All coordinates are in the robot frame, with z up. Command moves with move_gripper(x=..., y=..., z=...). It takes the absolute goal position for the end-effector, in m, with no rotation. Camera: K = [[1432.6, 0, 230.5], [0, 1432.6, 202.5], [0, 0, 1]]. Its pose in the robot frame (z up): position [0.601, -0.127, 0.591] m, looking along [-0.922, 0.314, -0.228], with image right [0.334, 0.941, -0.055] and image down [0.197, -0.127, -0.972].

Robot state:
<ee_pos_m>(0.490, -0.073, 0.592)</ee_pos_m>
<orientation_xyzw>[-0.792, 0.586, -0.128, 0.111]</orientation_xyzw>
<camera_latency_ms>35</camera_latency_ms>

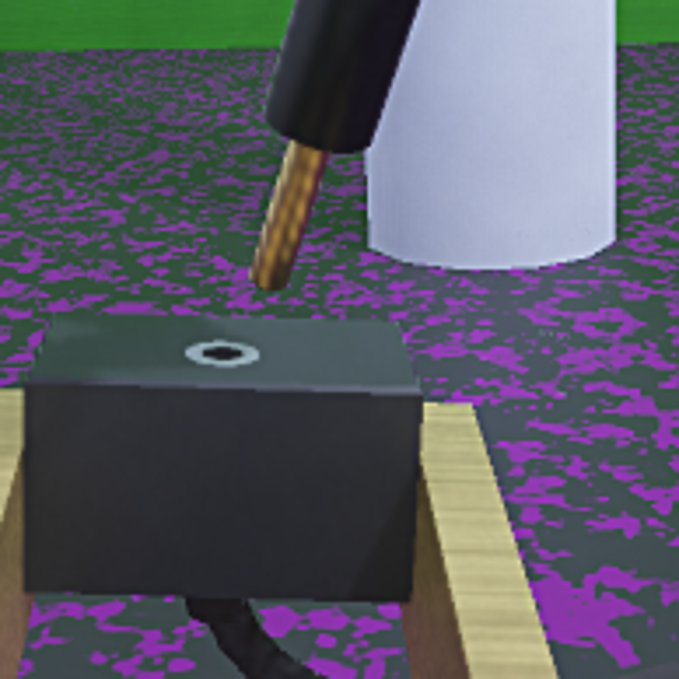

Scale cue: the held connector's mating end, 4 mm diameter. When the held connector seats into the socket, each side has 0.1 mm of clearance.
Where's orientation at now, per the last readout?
[-0.792, 0.586, -0.128, 0.111]
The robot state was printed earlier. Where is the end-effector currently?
(0.490, -0.073, 0.592)
